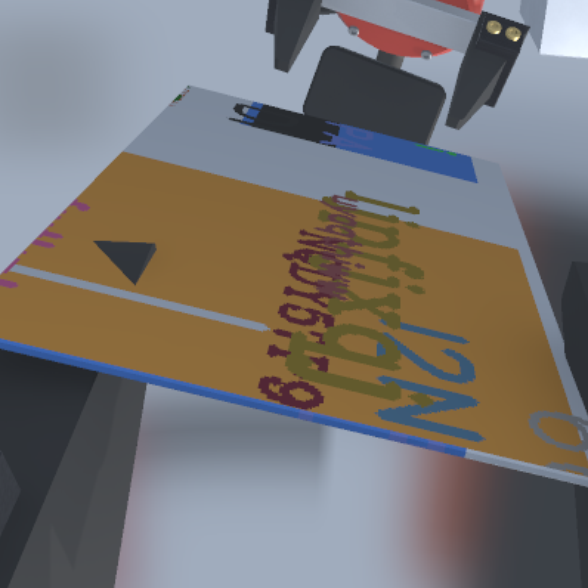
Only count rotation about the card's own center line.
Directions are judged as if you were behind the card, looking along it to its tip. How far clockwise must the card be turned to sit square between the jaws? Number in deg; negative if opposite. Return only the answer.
-11.9
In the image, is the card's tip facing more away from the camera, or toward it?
away
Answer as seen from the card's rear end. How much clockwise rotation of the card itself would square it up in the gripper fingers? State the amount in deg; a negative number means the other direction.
-11.9
